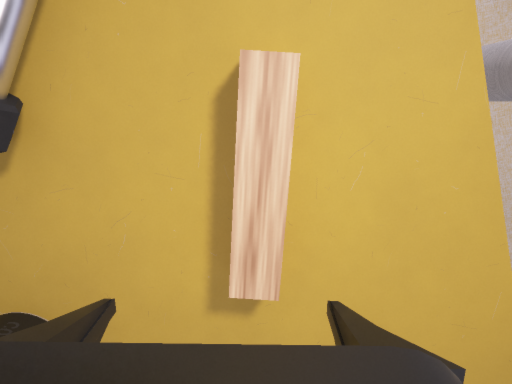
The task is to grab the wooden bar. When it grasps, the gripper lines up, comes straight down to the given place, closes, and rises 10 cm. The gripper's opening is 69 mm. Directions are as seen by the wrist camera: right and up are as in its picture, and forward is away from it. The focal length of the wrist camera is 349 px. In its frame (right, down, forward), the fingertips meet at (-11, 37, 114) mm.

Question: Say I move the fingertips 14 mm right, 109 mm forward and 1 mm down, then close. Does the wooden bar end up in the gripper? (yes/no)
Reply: yes
